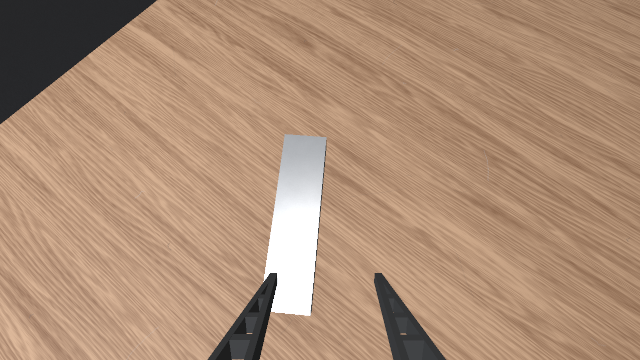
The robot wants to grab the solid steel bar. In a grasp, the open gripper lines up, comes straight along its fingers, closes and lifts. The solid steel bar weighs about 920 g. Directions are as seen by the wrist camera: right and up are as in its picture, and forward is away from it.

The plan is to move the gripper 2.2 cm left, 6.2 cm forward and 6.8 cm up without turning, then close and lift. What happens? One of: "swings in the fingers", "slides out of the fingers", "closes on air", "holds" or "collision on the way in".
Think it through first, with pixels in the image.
Open fingertips: (261, 162) and (330, 161)
Their height above the table: 4.1 cm
Way in: clear.
Between the pads: nothing. They close 2.0 cm short of it.
Answer: closes on air

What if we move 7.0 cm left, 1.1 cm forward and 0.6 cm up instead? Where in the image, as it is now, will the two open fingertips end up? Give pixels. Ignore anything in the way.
(162, 261) and (252, 260)

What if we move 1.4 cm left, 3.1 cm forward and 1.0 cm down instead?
(263, 277) and (344, 277)

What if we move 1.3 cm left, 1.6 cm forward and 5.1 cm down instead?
(259, 351) and (347, 351)

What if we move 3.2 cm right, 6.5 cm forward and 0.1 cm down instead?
(330, 250) and (399, 250)
